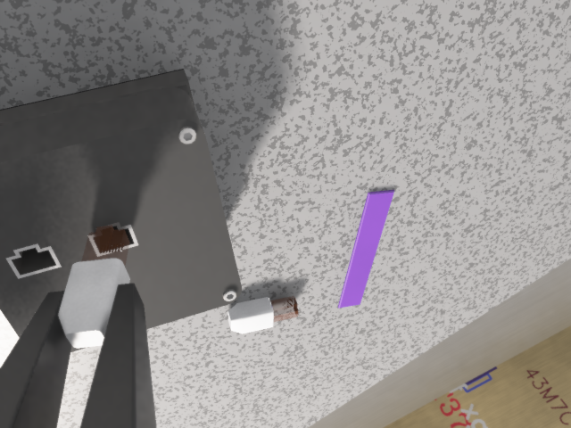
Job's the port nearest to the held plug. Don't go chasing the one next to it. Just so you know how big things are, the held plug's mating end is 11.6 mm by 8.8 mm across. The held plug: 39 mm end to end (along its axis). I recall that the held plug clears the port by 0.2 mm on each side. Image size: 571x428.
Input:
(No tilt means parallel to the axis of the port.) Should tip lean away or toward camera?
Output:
away

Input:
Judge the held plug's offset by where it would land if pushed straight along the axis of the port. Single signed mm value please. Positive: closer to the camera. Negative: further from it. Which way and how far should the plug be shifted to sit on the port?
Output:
-3

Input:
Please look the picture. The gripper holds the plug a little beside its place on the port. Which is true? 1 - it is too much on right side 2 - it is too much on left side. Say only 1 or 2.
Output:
2

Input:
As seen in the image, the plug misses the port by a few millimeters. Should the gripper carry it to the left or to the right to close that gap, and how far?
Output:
To the right, 1 mm

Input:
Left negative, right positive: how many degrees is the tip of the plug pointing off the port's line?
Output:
10°

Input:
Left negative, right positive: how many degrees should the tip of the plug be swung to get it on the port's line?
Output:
-10°

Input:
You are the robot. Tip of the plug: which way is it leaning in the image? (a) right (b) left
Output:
a
